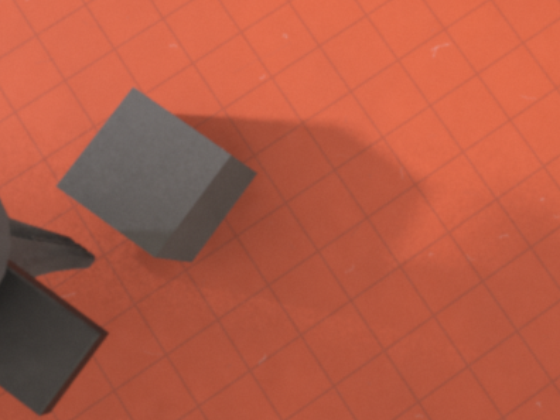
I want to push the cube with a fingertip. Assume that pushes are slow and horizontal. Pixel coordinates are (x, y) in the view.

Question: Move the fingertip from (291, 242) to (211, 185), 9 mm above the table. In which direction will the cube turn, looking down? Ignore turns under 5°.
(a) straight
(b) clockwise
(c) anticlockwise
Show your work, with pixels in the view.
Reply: In the view, it goes mostly left.
The center of mass is at (164, 179). Projected to the push's height, it's at (174, 183).
The push's line passes above the center of mass.
Pushing left, above the center of mass, turns it counterclockwise.
Answer: c
